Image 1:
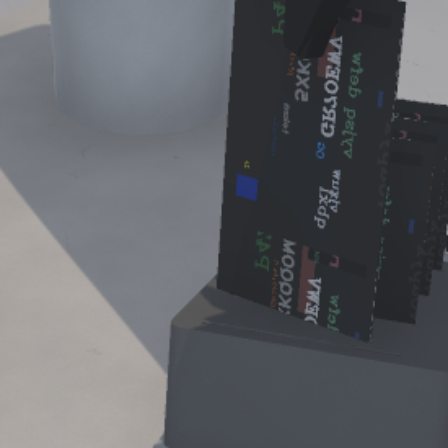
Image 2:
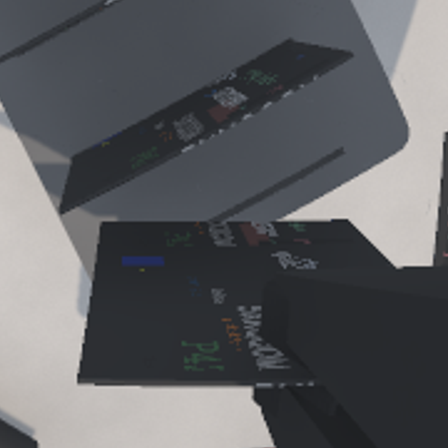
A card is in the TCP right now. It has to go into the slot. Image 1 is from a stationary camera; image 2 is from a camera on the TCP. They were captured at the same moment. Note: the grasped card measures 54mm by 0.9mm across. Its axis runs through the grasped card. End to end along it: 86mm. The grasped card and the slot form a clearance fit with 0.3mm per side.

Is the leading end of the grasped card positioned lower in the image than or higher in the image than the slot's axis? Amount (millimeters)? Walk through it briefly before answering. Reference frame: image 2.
Tip at (225, 223), slot at (234, 210)
Gap along the axis ≈ 6.2 mm
Pushed straight in, it lands at (222, 216)
Its miss has a component of 6.6 px toward the bottom of the picture
Scale that way ≈ 4.53 px/mm
Offset = 6.6 / 4.53 = 1.5 mm
So: 1.5 mm lower
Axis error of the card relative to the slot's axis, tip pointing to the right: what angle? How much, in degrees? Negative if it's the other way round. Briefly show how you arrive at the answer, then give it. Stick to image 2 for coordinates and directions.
Tip at (225, 223)
50 mm back along its center line: (257, 295)
If it were straight, that would be at (261, 296)
The difference has a component of 4.4 px to the left
At about 6.04 px/mm, that's 4.4 / 6.04 = 0.7 mm
Its rear end leans asin(0.7 / 50) = 1° that way, so its tip points to the right
So: 1
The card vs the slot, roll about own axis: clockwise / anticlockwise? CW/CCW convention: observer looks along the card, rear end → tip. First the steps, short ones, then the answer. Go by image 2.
Across its tip, its midline runs from (107, 223) to (341, 221)
Matched to the slot, that would run from (118, 276) to (331, 166)
So it's rolled about 27° clockwise
So: Clockwise
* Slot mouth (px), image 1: (300, 338)
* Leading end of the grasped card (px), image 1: (290, 314)
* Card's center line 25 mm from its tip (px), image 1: (298, 224)
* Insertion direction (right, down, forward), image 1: [-0.09, 0.93, 0.35]
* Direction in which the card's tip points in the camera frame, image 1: [-0.08, 0.94, 0.33]
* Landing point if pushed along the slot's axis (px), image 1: (288, 336)
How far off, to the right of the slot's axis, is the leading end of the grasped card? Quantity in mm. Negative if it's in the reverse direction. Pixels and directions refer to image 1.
-3.0
